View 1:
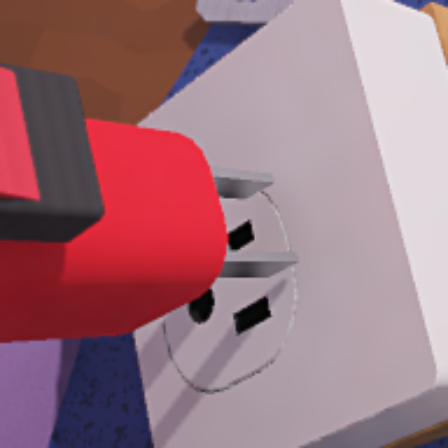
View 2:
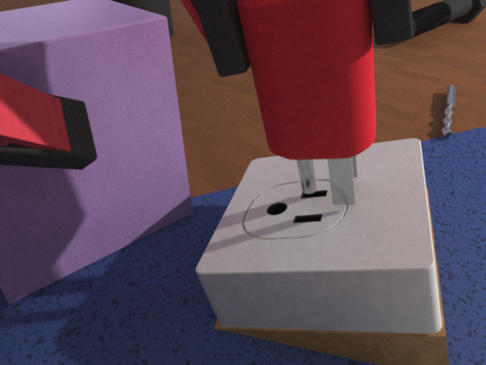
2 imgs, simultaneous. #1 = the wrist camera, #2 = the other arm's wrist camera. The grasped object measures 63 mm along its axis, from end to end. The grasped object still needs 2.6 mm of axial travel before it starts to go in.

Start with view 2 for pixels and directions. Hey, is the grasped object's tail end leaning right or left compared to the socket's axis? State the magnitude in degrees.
Right, 4°
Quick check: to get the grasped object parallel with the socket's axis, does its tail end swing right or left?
Left
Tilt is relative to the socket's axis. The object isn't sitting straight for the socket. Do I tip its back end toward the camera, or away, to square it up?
Away
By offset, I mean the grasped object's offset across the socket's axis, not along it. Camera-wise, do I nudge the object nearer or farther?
nearer
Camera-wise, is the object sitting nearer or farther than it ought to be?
farther
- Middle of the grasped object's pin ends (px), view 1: (247, 238)
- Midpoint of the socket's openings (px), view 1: (223, 289)
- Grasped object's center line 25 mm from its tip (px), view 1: (117, 233)
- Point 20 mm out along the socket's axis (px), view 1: (111, 282)
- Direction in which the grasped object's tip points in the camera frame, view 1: [0.48, 0.02, 0.88]
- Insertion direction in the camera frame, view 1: [0.60, 0.08, 0.80]
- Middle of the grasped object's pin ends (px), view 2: (328, 190)
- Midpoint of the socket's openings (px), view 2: (294, 207)
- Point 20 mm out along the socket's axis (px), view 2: (278, 151)
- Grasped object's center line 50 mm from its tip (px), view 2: (308, 28)
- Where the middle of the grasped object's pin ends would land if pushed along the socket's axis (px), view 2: (330, 197)
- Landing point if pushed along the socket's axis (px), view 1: (261, 240)
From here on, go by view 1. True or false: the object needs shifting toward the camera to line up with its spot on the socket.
False
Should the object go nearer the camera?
No
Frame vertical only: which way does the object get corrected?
Toward the bottom
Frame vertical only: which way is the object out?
Toward the top
